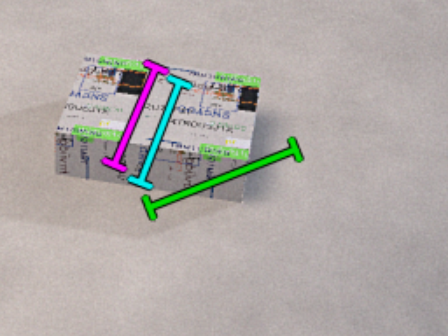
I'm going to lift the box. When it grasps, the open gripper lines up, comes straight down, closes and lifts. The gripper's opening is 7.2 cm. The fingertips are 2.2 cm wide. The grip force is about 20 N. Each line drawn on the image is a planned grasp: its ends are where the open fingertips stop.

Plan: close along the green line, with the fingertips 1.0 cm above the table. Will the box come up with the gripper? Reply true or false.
false
